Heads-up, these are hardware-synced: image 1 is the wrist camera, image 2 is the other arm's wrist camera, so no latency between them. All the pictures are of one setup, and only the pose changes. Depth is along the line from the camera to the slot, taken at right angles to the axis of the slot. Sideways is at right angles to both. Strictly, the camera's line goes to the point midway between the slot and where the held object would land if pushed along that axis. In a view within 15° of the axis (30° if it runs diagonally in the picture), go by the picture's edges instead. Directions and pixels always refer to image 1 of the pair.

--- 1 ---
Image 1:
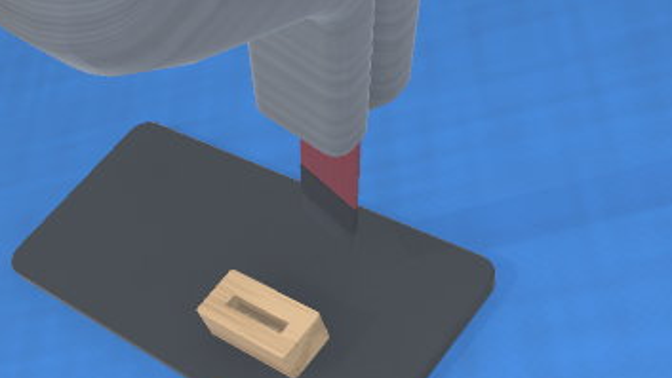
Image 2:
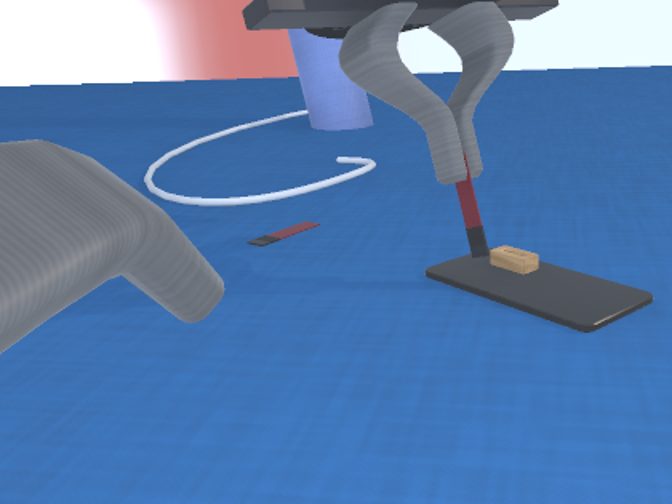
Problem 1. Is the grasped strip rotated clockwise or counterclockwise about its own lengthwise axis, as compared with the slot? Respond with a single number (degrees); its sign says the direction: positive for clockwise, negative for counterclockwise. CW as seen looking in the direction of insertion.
8.2
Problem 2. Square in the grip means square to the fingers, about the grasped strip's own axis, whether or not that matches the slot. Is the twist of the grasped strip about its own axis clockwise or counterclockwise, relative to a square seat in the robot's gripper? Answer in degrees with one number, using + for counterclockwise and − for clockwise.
-8.2

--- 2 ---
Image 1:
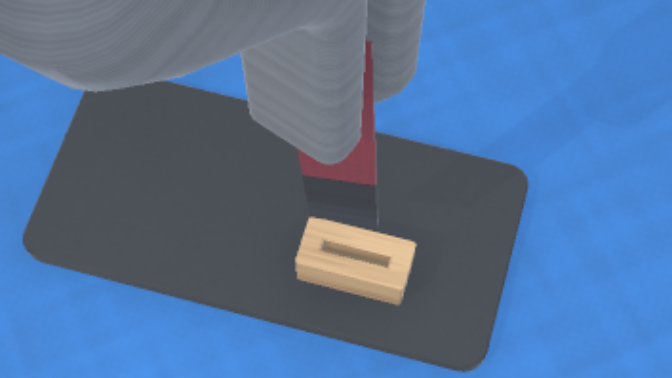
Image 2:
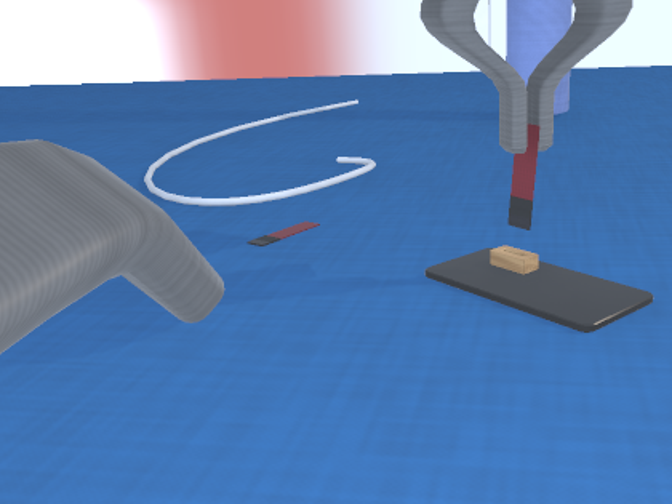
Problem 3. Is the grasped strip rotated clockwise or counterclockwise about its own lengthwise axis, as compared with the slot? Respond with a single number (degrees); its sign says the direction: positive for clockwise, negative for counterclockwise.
-4.3
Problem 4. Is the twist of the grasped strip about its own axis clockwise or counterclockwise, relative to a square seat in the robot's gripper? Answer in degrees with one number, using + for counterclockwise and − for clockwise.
24.8

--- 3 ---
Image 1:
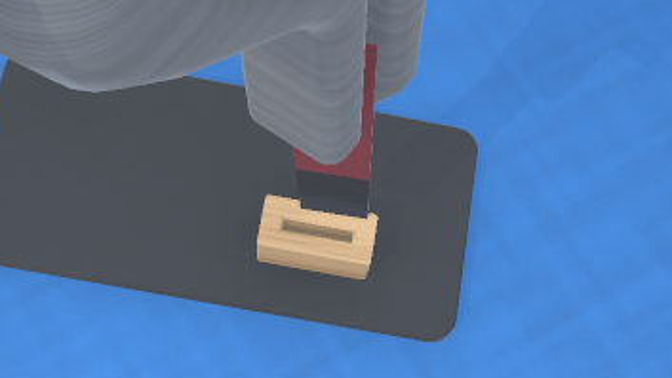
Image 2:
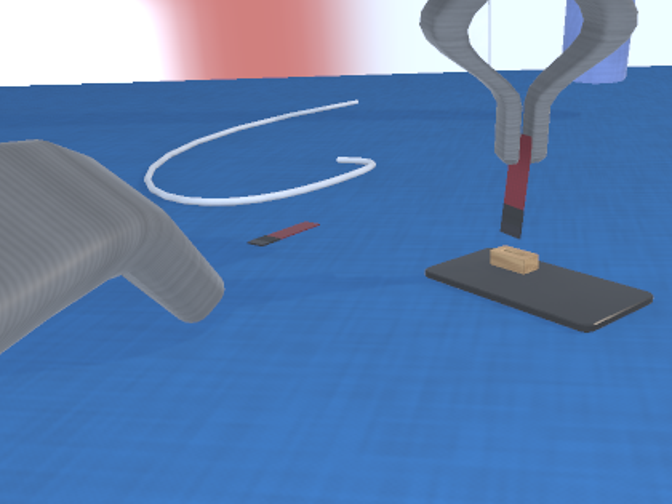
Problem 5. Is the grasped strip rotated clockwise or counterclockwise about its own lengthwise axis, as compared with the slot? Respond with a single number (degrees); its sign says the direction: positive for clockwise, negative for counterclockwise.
1.3
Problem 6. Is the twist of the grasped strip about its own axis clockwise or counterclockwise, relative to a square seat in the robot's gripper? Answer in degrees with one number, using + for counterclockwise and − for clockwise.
26.1
